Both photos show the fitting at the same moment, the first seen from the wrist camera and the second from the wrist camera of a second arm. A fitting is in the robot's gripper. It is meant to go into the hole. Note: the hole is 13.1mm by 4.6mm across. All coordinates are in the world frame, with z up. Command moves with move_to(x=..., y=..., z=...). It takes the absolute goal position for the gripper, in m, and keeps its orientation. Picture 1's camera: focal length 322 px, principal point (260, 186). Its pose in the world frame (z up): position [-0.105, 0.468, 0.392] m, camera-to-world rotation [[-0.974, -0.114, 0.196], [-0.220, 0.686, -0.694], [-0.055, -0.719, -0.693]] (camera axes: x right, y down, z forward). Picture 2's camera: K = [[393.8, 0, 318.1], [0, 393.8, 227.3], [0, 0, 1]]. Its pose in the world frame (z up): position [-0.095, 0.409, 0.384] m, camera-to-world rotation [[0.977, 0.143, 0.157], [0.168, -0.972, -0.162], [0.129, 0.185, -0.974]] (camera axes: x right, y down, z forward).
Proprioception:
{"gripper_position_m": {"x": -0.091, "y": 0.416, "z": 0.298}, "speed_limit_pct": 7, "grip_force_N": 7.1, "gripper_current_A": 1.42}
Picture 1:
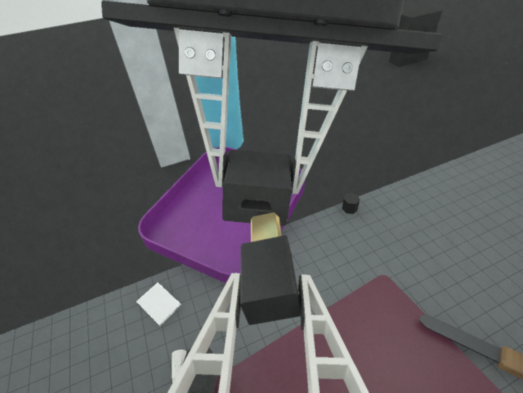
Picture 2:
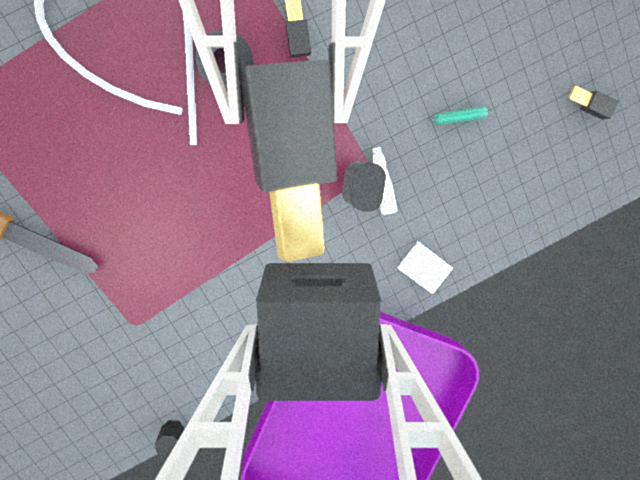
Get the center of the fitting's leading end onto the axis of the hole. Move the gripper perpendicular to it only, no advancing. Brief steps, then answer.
Now at {"x": -0.091, "y": 0.416, "z": 0.298}
Move by {"x": 0.004, "y": 0.000, "z": 0.001}
x: -0.091 + 0.004 = -0.087
y: 0.416 + 0.000 = 0.416
z: 0.298 + 0.001 = 0.299
=> move_to(x=-0.087, y=0.416, z=0.299)
